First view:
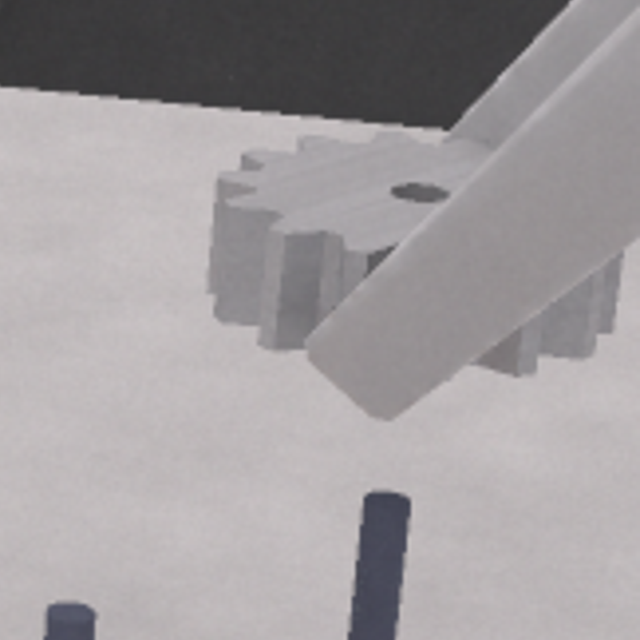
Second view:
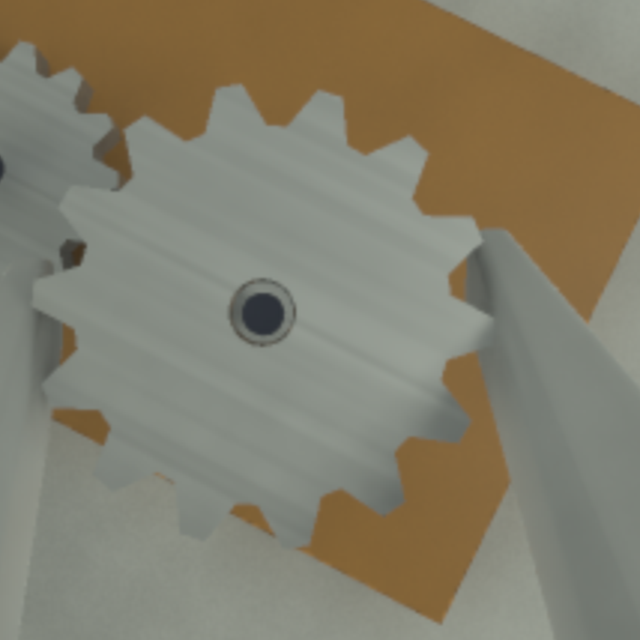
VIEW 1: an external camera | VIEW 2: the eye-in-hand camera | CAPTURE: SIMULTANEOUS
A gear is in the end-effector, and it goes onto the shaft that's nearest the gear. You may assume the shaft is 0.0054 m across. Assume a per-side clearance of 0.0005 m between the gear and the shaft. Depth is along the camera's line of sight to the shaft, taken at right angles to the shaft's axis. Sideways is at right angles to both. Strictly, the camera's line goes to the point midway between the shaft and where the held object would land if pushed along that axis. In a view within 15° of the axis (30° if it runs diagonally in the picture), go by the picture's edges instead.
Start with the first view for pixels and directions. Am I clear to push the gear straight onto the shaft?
Yes. It's lined up and straight, so guide it straight on.
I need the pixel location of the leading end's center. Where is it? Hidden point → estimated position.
x=406, y=309
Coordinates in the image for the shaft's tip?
x=387, y=499
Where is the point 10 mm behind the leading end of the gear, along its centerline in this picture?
x=415, y=227
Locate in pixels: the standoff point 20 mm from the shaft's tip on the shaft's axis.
x=405, y=342
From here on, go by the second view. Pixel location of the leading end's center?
x=262, y=312
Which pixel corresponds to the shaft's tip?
x=263, y=314
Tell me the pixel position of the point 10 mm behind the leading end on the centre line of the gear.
x=262, y=312
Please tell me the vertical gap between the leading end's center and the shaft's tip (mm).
24.1
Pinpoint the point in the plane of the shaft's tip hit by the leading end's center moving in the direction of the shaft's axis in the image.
x=263, y=312
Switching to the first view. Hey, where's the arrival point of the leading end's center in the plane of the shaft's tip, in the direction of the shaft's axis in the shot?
x=385, y=499
